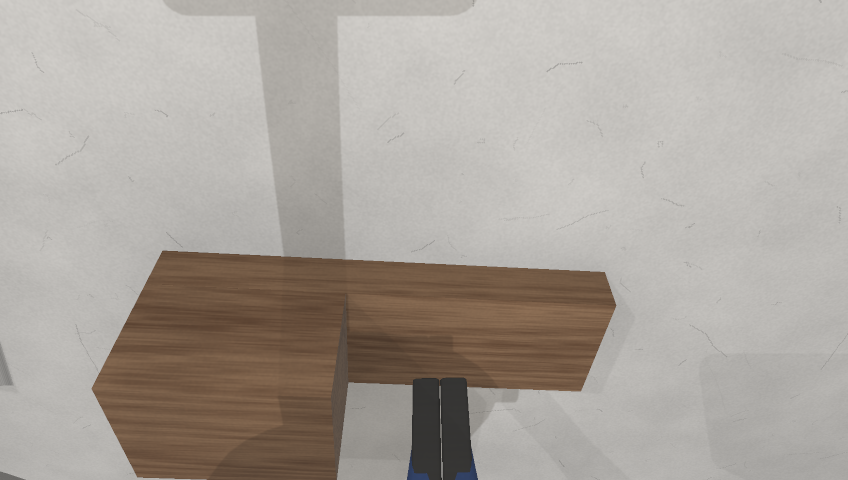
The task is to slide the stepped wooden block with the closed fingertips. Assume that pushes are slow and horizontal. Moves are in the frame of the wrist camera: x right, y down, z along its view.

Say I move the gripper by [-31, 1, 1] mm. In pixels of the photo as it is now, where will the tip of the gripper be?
[310, 393]

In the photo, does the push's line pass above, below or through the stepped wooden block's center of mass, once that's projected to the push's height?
Through it

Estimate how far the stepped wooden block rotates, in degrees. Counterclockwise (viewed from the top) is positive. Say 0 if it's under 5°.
0

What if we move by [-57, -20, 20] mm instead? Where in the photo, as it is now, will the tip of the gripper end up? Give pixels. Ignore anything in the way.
[231, 296]

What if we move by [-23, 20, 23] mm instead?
[354, 440]

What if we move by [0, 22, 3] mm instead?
[439, 477]

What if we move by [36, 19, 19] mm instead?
[568, 440]

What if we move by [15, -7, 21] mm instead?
[491, 343]
